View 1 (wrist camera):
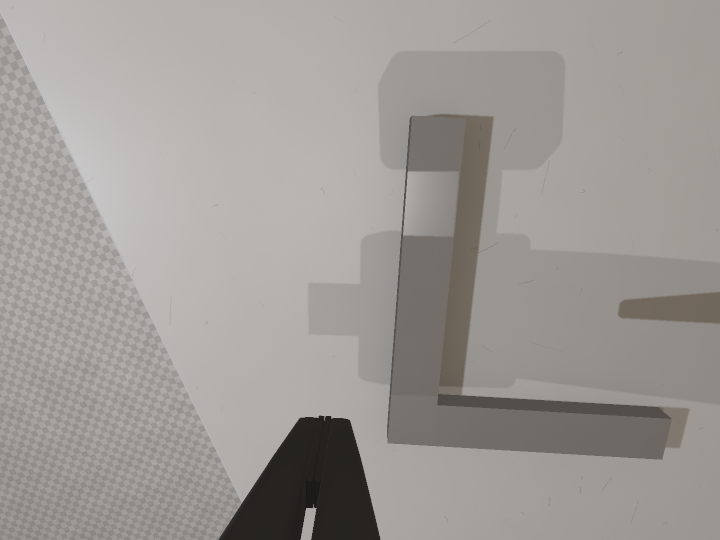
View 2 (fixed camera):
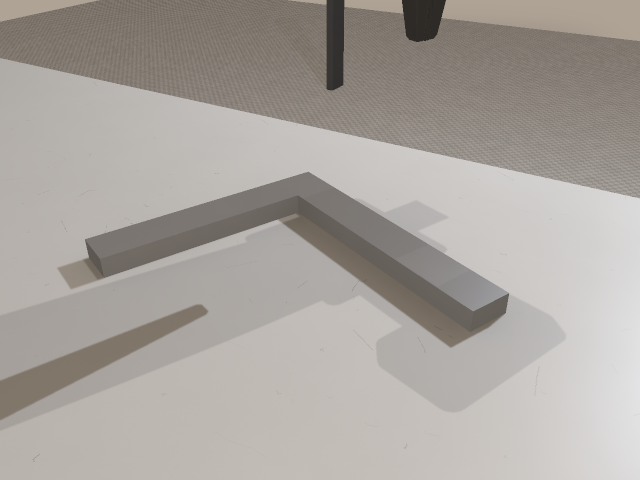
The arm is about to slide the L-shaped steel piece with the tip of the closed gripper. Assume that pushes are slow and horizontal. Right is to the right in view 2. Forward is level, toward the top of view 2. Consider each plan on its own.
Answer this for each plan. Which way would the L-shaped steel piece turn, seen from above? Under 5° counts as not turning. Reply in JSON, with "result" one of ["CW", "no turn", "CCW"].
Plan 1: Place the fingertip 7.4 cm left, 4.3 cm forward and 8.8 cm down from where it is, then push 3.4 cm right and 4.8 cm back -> {"result": "CW"}
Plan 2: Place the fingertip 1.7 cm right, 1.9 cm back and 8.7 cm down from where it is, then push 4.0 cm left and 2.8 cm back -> {"result": "CW"}
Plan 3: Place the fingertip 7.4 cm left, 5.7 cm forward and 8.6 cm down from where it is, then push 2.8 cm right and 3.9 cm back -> {"result": "CW"}
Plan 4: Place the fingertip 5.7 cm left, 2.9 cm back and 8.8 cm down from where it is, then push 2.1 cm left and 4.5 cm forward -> {"result": "no turn"}
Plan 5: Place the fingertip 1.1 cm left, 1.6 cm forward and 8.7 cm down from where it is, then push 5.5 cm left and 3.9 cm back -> {"result": "CCW"}
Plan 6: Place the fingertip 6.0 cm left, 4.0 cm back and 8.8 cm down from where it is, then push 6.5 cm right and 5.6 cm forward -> {"result": "CCW"}
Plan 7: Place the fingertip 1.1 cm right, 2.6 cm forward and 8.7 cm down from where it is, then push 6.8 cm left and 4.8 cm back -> {"result": "no turn"}
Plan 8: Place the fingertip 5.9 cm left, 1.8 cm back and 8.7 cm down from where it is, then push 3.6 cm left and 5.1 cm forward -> {"result": "no turn"}
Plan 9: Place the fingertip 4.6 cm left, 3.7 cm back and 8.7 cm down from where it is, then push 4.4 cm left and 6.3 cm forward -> {"result": "no turn"}
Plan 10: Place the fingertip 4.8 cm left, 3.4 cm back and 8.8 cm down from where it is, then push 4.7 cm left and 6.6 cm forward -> {"result": "no turn"}
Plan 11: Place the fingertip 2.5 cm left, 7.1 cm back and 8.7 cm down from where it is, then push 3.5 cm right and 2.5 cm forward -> {"result": "CCW"}
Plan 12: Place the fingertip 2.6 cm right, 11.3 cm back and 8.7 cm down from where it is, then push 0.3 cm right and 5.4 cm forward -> {"result": "CCW"}
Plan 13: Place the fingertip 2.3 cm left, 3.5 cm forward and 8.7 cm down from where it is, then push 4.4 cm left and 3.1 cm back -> {"result": "CCW"}
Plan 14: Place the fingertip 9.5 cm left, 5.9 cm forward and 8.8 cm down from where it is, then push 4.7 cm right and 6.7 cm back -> {"result": "CW"}
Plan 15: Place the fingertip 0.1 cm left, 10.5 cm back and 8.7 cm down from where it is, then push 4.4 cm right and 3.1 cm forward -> {"result": "CCW"}
